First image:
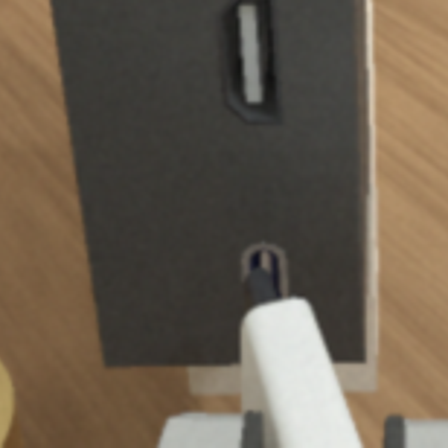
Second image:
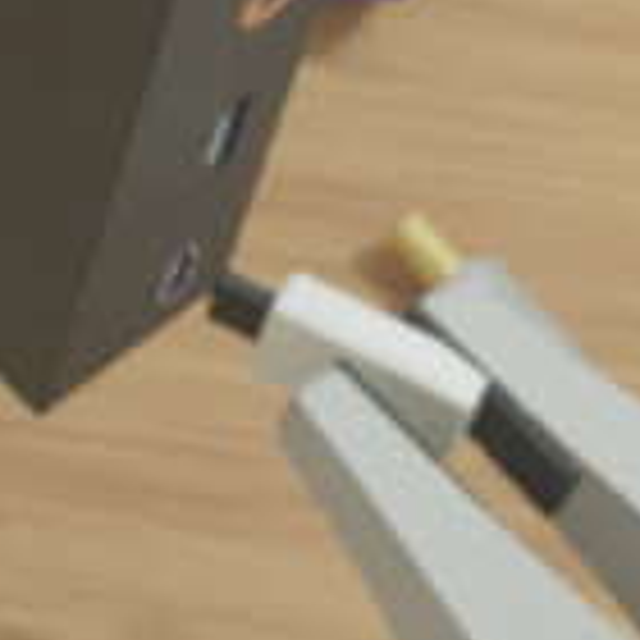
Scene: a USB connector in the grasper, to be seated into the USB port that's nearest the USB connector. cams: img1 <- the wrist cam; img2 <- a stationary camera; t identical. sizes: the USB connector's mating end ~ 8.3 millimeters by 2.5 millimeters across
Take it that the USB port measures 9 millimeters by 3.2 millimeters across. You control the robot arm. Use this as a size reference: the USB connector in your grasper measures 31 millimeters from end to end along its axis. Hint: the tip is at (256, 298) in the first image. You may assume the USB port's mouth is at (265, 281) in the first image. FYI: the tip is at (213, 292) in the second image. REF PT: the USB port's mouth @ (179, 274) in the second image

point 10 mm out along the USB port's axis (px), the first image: (255, 365)
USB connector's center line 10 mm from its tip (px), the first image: (282, 381)
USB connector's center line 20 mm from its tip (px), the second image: (378, 374)
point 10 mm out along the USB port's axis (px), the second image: (241, 336)
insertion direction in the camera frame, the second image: [-0.64, -0.68, 0.35]
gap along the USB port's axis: 5.1 mm
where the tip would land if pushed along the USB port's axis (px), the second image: (182, 261)
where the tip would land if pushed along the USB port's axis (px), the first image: (261, 258)
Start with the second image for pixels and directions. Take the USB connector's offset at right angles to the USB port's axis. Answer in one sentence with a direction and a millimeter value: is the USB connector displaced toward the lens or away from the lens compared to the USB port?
It is displaced 2.9 mm toward the lens.
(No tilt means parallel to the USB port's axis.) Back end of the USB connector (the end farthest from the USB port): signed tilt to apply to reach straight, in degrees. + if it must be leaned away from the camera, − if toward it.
-9°
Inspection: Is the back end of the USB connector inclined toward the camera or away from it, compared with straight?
The back end is inclined 9° away from the camera.
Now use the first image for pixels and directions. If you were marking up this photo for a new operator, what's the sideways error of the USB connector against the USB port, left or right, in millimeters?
Left, 0.8 mm
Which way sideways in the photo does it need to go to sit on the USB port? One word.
right
